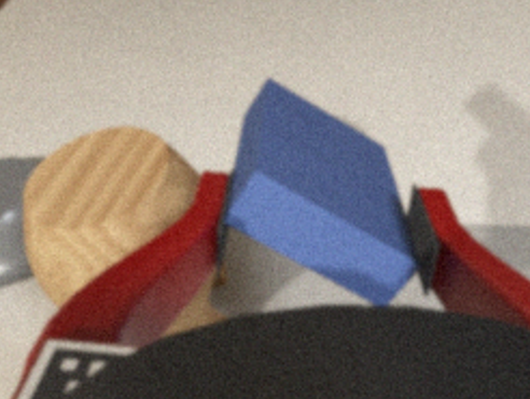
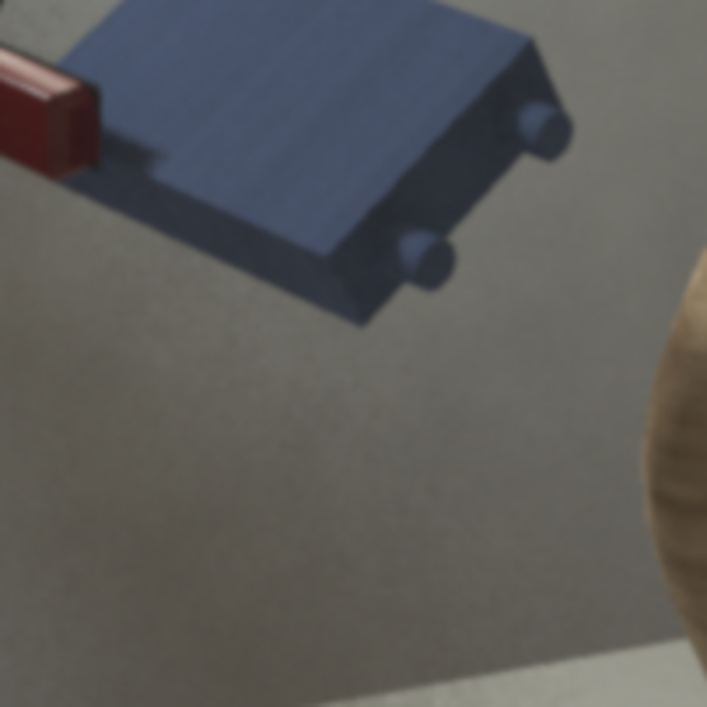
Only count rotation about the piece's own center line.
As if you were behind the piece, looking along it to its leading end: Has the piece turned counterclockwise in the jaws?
No

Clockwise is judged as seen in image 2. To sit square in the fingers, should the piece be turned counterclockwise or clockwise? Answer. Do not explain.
Clockwise

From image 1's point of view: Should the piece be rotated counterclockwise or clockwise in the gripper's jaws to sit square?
Counterclockwise

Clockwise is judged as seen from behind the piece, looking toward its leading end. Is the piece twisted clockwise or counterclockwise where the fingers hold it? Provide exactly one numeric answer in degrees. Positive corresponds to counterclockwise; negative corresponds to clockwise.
-27.7
